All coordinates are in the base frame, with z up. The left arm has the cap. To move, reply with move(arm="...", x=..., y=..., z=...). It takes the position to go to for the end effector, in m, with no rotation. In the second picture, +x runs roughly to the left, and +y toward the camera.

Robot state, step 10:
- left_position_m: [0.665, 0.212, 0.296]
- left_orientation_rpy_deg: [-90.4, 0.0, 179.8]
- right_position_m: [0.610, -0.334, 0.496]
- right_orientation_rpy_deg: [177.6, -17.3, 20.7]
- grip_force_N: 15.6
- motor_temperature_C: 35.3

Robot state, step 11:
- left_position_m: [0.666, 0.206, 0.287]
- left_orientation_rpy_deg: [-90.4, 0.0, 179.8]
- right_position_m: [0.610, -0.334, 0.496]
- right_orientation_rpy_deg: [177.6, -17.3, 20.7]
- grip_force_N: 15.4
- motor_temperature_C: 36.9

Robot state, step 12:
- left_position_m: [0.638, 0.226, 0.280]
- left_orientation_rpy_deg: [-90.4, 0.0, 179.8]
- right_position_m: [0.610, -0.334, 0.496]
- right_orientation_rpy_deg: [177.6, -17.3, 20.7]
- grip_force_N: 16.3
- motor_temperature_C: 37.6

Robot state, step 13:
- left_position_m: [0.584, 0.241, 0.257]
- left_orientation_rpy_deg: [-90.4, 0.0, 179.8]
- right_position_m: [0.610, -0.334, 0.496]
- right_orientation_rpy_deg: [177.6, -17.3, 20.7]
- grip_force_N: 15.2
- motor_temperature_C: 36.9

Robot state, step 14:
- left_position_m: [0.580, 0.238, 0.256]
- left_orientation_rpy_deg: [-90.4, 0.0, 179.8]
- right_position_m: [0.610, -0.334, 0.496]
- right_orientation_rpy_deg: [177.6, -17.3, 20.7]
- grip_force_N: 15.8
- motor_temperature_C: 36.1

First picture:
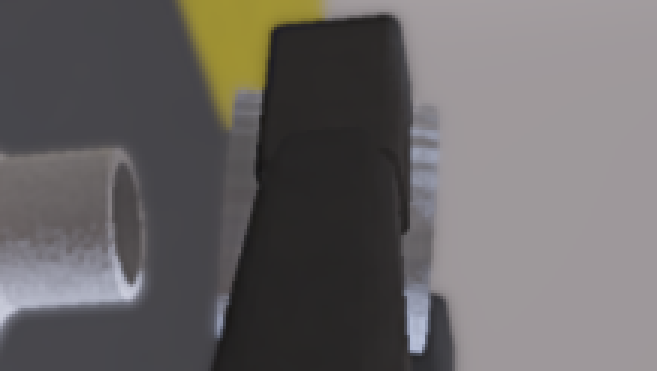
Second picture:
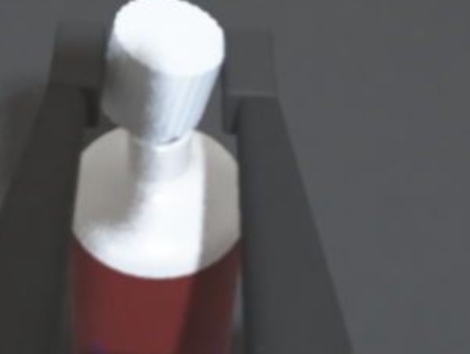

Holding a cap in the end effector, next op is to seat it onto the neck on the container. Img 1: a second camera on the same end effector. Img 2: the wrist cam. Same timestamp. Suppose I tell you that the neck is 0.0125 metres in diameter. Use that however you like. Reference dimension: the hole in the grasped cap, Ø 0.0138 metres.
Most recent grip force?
15.8 N

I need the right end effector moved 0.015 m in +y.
move(arm="right", x=0.610, y=-0.319, z=0.496)
